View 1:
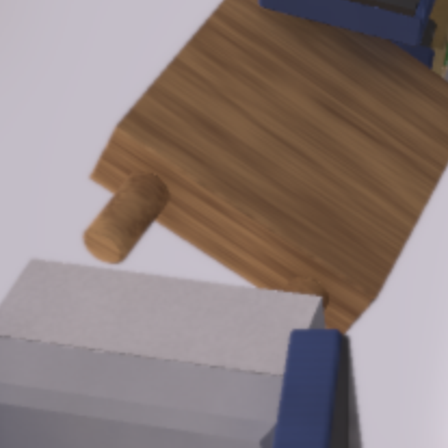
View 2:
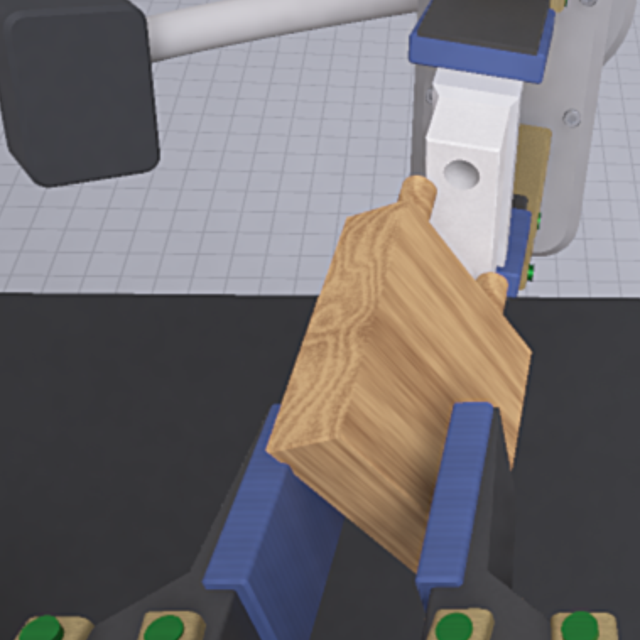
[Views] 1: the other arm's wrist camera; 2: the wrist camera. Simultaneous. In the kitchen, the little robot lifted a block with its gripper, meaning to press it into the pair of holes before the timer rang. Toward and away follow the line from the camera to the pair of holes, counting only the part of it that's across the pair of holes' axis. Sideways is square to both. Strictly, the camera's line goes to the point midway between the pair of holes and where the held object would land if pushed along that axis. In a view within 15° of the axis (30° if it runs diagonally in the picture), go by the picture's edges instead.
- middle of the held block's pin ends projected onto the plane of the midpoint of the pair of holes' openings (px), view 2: (459, 231)
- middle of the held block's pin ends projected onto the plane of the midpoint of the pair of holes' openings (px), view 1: (183, 311)
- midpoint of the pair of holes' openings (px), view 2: (458, 231)
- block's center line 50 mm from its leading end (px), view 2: (403, 458)
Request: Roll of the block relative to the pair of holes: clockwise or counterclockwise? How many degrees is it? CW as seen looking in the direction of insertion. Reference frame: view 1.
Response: counterclockwise, 32°
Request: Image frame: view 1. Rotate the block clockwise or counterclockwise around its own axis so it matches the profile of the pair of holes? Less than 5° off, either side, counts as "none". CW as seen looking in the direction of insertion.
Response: clockwise
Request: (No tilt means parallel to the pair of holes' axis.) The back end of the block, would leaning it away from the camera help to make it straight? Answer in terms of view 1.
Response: Yes
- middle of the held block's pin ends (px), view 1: (187, 303)
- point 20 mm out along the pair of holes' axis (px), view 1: (234, 214)
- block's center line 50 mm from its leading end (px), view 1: (332, 89)
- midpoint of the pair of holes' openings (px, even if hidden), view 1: (183, 311)
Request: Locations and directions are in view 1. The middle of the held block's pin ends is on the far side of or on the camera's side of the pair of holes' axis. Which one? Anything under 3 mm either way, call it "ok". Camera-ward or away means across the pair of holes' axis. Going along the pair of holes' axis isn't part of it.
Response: ok
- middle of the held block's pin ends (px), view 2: (458, 236)
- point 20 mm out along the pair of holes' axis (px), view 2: (441, 301)
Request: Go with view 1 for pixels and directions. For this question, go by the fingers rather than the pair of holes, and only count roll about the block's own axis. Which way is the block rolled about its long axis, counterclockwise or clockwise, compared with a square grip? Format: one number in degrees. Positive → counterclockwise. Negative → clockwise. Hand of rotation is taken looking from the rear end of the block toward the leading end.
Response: +21
